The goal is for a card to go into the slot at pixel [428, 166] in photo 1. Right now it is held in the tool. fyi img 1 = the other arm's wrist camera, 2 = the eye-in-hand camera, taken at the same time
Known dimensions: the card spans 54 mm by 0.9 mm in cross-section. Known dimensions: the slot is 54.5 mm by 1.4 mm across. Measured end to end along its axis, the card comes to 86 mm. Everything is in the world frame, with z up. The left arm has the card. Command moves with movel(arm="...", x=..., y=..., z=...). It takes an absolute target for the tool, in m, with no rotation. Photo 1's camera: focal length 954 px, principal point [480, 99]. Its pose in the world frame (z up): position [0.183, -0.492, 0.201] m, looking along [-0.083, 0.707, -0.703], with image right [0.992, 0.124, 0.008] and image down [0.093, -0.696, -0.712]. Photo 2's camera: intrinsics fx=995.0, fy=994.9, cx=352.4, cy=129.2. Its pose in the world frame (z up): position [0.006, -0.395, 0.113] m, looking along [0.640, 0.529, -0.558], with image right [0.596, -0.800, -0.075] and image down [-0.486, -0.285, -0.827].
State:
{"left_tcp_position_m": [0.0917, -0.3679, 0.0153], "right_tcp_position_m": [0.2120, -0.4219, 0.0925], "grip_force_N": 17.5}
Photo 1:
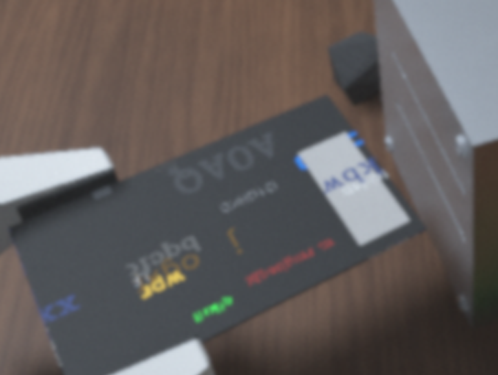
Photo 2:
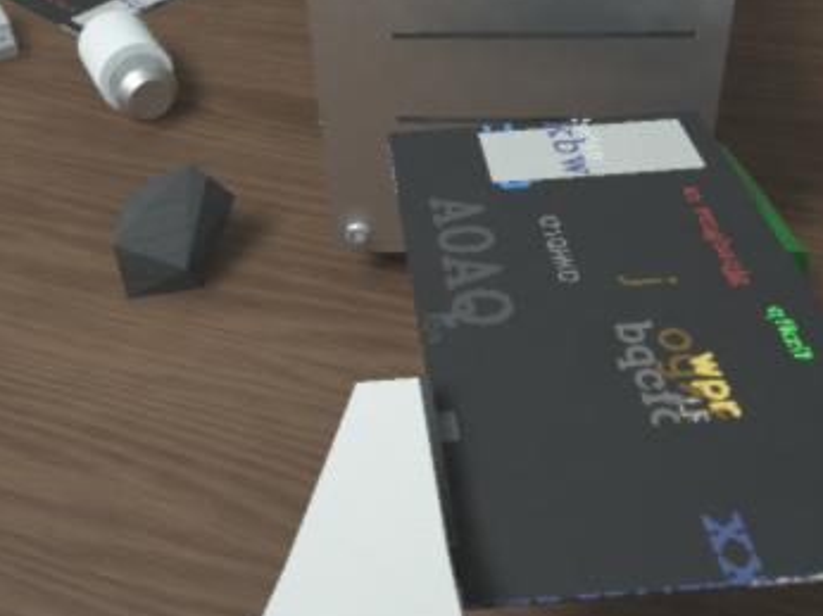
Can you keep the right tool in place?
movel(arm="right", x=0.2120, y=-0.4219, z=0.0925)
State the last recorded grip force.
17.5 N
